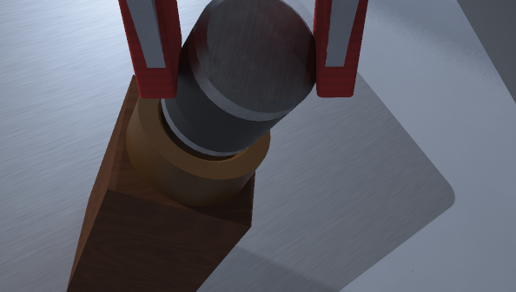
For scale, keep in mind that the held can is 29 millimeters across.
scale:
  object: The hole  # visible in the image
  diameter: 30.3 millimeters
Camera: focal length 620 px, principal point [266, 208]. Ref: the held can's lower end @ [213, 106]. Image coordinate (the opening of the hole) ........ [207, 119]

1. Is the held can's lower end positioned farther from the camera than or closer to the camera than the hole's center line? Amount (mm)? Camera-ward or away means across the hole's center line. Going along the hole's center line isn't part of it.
22 mm closer
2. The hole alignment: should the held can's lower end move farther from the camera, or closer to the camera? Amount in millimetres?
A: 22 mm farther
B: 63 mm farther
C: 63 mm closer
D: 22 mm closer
A
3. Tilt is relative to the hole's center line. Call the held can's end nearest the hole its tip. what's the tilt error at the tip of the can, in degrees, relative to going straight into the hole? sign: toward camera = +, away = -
-15°
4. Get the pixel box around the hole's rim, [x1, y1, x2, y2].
[161, 82, 249, 158]
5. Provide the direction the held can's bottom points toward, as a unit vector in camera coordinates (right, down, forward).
[-0.38, 0.22, 0.90]
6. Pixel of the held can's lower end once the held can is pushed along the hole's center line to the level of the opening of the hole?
[179, 167]
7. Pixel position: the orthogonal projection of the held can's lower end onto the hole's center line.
[242, 56]
